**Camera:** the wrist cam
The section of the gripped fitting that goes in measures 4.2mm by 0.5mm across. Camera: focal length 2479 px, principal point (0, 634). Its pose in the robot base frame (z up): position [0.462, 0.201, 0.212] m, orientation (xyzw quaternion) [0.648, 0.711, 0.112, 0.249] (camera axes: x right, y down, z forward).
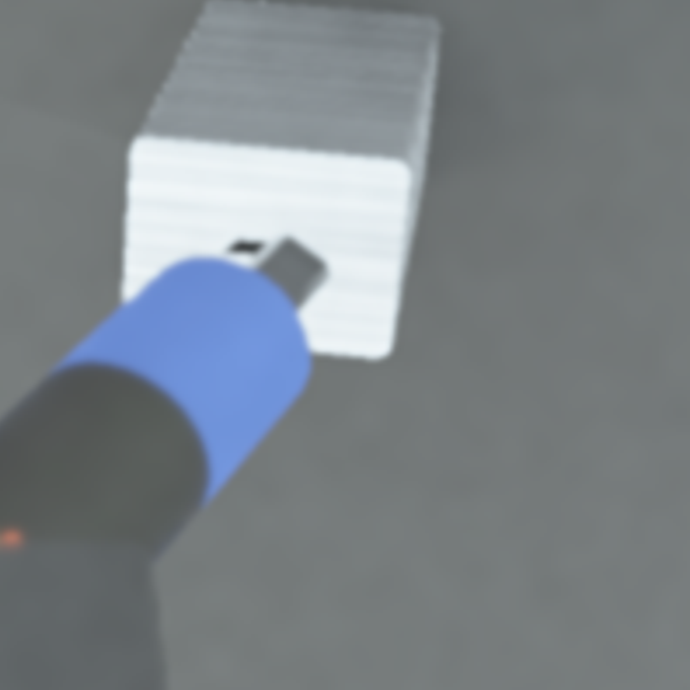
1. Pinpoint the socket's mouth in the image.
(262, 248)
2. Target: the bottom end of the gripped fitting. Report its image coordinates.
(306, 251)
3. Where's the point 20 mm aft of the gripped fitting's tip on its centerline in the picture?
(189, 373)
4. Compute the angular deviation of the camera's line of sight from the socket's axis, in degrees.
21.3 deg
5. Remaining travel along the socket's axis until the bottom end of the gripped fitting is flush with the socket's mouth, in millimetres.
10.3 mm
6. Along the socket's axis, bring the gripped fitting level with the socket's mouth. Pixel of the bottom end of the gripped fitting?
(323, 195)
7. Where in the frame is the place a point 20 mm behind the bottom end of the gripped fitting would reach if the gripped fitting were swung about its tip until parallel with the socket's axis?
(268, 382)
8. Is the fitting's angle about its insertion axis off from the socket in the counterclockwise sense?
No.
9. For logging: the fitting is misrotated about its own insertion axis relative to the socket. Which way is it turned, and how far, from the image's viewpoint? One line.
clockwise 27.6 degrees
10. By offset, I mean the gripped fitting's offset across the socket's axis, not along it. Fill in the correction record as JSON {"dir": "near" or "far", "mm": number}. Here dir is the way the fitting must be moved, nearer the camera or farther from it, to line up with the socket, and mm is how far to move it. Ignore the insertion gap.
{"dir": "far", "mm": 4.7}
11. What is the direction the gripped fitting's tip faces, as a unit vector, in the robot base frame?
[-0.01, 0.21, -0.98]
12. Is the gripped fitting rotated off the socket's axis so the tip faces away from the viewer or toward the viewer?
Toward
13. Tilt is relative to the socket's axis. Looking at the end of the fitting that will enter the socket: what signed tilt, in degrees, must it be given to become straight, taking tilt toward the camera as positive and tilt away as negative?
-3.1°
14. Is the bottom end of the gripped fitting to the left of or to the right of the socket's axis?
Right
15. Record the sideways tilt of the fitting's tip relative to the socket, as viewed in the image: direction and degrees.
Right, 12.0°
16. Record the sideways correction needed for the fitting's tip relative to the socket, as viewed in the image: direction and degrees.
Left, 12.0°
